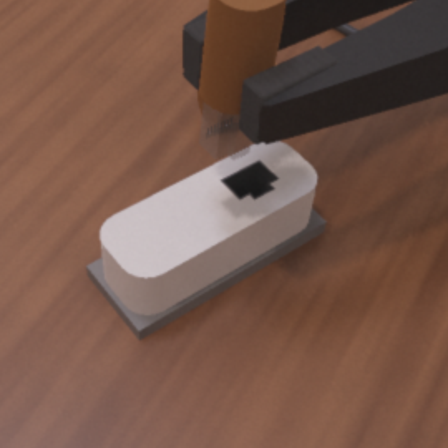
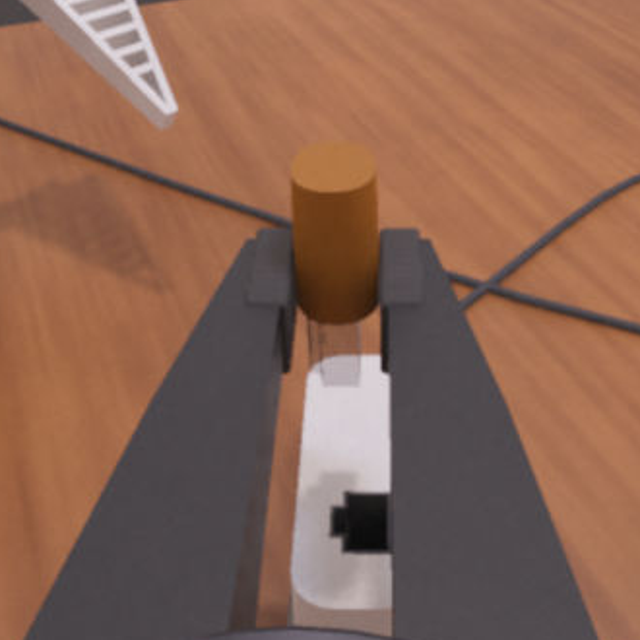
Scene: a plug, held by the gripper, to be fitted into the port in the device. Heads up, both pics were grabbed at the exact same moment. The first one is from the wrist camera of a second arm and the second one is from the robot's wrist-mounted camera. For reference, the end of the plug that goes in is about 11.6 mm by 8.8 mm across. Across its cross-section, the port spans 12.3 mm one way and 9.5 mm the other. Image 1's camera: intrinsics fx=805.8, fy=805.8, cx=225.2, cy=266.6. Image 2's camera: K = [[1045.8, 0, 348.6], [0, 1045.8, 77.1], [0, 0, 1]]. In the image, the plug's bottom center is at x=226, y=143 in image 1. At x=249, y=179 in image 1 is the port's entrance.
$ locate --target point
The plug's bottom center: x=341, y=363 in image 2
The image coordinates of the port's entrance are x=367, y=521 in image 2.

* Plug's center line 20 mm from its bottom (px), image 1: x=236, y=75
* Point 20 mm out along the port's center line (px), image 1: x=256, y=124
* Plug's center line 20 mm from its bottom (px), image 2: x=337, y=273
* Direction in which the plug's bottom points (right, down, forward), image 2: [0.03, 0.89, 0.46]
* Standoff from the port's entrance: 24 mm
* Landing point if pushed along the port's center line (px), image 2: x=344, y=466
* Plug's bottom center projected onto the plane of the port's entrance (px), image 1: x=221, y=210
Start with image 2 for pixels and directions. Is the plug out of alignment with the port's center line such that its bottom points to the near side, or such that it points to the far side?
Far side
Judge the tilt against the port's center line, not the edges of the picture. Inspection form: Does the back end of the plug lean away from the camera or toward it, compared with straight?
The back end leans 3° toward the camera.
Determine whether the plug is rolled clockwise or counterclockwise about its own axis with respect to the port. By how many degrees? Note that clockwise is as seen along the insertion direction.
0°
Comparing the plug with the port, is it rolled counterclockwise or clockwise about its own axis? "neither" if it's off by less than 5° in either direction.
neither
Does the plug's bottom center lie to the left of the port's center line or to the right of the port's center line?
Left
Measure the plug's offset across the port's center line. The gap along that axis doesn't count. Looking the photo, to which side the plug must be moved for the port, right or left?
Right
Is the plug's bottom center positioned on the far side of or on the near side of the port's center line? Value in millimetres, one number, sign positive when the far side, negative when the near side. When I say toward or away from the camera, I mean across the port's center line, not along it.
13
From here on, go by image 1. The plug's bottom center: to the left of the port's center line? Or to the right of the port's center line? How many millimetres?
Left, 7 mm
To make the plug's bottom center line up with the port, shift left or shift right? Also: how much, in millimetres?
Right, 7 mm
